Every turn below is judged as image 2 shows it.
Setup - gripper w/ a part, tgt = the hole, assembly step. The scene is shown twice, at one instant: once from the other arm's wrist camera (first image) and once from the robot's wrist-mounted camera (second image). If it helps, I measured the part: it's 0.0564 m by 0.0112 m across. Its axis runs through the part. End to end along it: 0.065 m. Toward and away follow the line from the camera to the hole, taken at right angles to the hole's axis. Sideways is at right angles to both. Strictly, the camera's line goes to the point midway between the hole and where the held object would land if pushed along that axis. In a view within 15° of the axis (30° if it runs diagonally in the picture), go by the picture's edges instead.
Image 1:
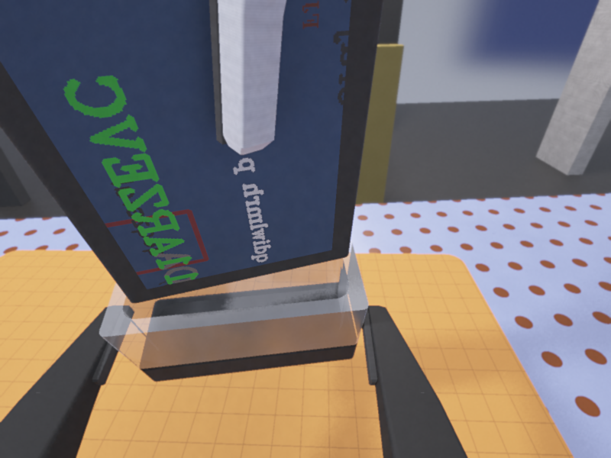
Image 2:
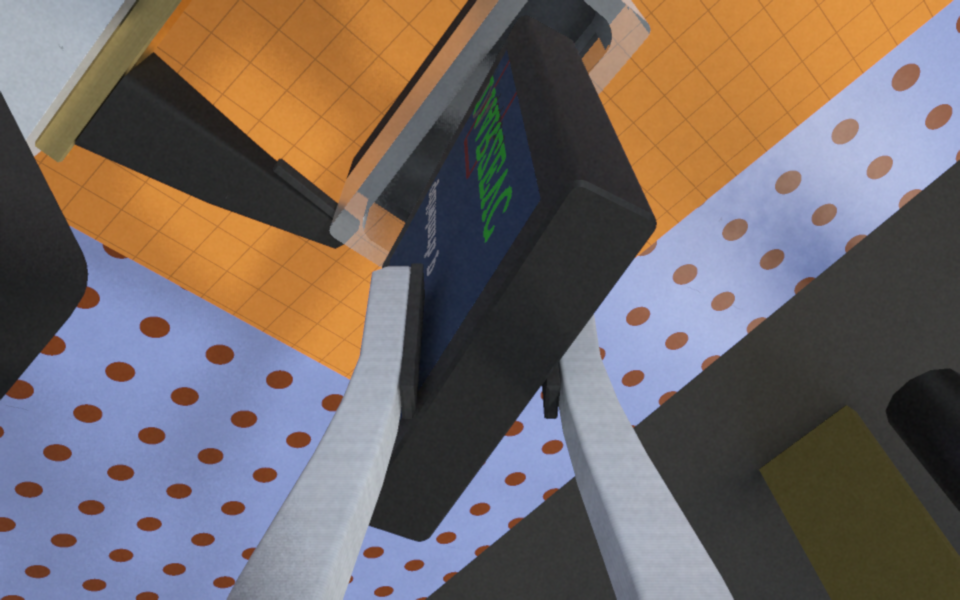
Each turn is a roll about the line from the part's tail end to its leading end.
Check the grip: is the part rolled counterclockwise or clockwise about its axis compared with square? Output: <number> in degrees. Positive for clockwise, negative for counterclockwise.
29
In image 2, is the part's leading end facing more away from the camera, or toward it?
away
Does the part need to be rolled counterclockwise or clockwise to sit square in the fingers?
counterclockwise
